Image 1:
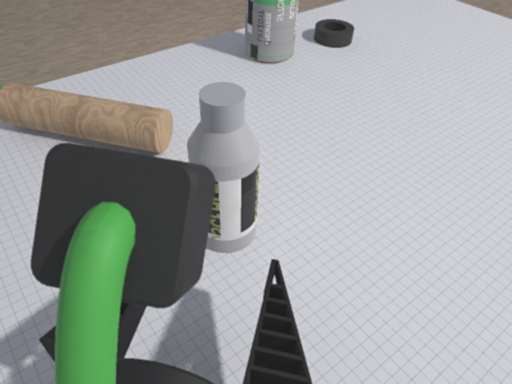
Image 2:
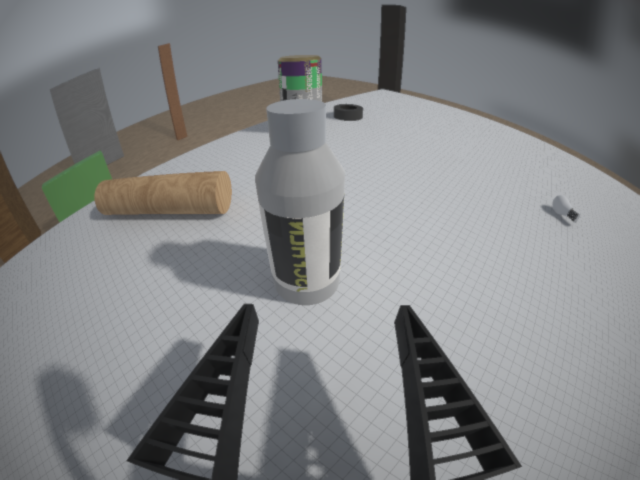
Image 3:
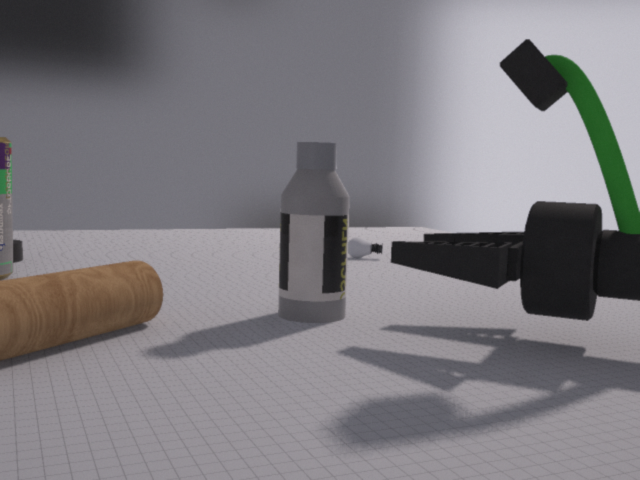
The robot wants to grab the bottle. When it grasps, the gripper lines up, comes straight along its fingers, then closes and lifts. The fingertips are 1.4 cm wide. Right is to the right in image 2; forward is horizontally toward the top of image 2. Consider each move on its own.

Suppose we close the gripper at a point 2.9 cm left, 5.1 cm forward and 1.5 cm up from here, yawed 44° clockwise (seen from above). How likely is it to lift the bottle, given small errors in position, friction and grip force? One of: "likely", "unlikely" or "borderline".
unlikely

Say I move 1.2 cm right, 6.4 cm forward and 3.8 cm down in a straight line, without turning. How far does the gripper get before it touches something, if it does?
About 3.4 cm

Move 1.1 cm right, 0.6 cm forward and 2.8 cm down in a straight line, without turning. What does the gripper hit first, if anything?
The table
